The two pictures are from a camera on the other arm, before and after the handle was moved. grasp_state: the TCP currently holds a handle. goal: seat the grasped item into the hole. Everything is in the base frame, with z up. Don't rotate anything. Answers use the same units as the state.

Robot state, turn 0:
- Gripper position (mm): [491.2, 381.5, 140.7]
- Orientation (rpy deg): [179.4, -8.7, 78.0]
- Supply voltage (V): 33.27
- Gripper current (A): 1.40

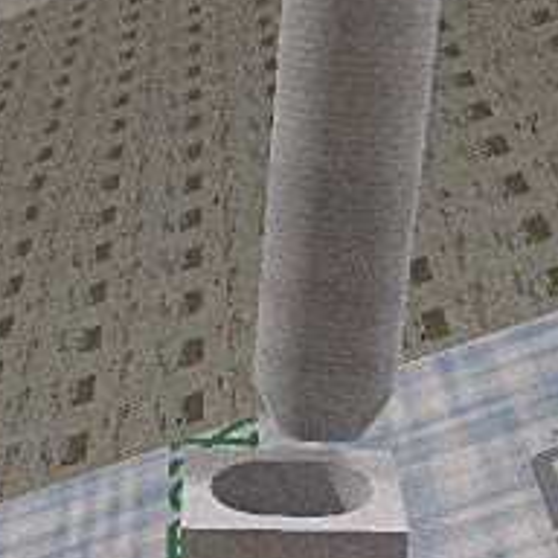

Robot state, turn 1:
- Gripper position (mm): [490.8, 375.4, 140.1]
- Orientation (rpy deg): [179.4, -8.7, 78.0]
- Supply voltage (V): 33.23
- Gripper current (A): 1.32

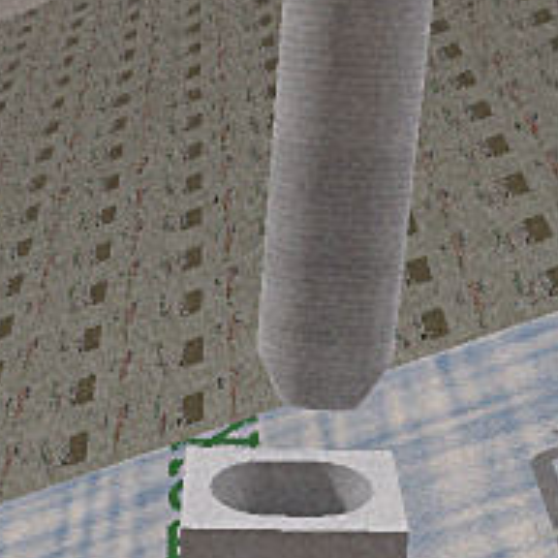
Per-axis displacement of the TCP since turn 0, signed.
[-0.4, -6.1, -0.6]
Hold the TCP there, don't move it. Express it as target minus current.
[0.0, 0.0, 0.0]
